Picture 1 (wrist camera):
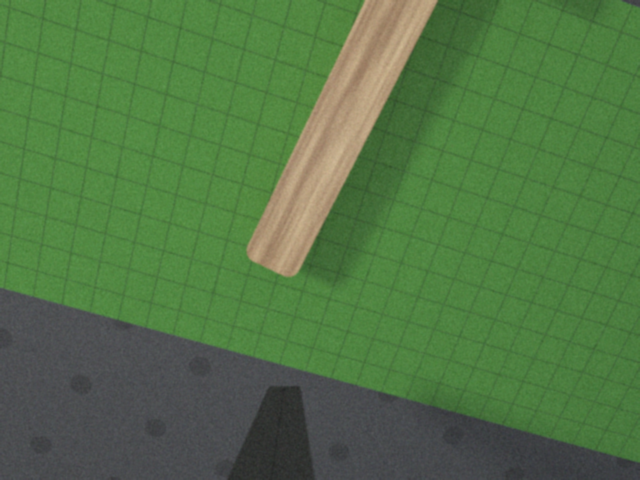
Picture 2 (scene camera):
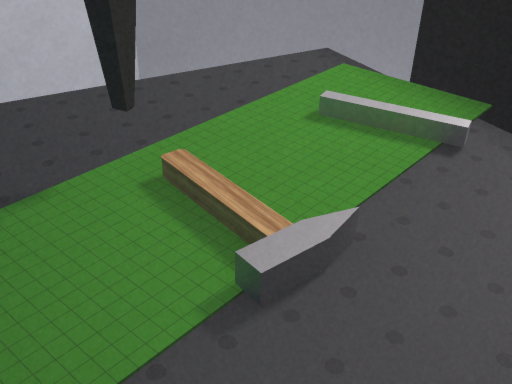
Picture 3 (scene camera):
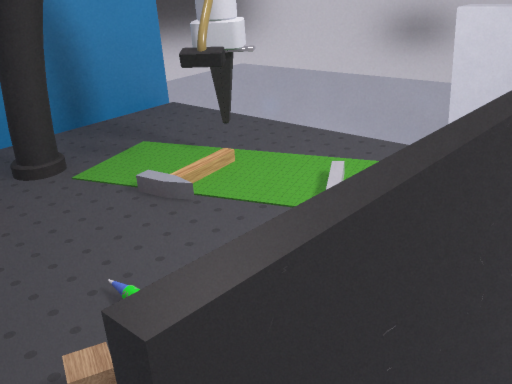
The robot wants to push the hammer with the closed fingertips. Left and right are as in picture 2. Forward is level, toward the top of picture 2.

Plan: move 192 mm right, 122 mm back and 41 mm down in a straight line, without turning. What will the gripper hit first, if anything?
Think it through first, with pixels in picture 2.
Path of the gripper's tip: (123, 108) to (372, 239)
Height above the table: 55 mm to 15 mm
After 189 mm, a finger hits the hammer at (327, 214).
Answer: The hammer
